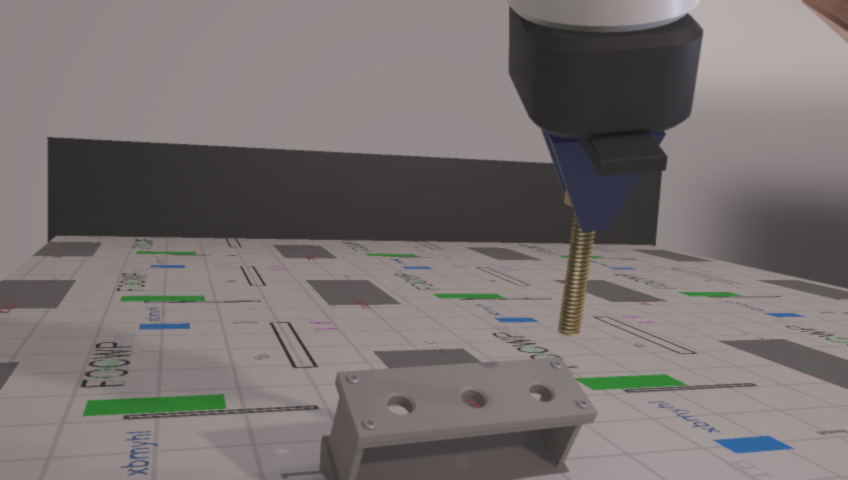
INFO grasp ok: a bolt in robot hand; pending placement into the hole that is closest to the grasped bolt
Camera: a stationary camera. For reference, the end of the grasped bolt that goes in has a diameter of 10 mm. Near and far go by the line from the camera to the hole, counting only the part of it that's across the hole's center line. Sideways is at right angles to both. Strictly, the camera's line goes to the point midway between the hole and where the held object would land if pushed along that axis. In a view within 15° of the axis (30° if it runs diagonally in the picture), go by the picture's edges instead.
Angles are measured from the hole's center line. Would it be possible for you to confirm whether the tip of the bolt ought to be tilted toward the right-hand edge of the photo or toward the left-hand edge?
It ought to be tilted toward the left-hand edge.
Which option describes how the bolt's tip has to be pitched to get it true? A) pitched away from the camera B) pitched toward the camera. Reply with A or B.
A
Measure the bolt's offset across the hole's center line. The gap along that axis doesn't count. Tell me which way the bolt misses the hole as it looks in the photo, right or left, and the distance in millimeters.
Right, 0.7 millimeters
